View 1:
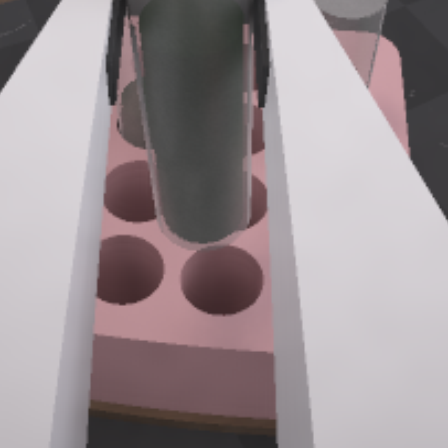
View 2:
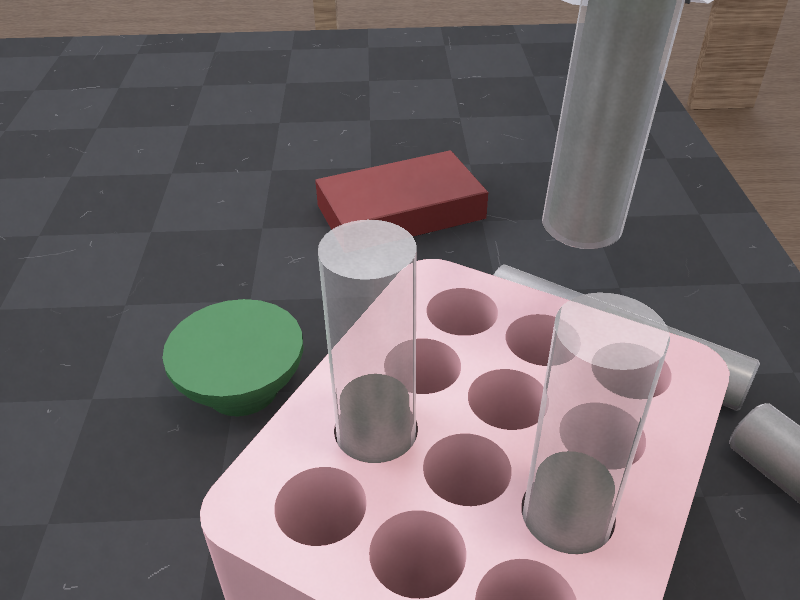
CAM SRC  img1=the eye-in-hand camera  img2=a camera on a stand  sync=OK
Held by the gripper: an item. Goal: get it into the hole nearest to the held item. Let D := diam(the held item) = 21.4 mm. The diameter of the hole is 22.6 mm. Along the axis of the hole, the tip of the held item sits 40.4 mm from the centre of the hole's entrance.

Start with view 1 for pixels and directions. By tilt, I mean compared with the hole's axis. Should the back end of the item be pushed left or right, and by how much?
Right, 2°

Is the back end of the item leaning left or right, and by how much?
Left, 2°

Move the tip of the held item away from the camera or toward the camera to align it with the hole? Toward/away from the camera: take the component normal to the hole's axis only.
Away

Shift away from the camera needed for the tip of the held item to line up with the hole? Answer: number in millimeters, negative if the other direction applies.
3.8

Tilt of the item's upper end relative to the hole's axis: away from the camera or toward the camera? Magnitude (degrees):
Away, 1°

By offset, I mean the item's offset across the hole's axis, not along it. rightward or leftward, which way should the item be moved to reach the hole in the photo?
rightward

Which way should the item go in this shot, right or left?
It should go right.

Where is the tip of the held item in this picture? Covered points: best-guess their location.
(203, 214)

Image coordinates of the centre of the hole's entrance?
(221, 279)

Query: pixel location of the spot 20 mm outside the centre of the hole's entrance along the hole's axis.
(223, 243)

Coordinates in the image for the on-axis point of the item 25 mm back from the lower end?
(199, 148)

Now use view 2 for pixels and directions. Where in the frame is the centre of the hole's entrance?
(542, 339)

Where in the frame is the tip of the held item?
(581, 226)

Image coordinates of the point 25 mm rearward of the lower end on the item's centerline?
(599, 145)

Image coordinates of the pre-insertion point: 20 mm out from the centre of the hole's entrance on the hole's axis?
(550, 288)

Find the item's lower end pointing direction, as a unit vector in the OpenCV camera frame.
[-0.02, 0.74, 0.67]

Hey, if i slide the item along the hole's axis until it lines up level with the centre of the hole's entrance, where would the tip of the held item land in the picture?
(562, 335)

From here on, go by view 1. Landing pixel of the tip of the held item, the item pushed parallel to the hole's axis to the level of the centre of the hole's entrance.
(203, 291)
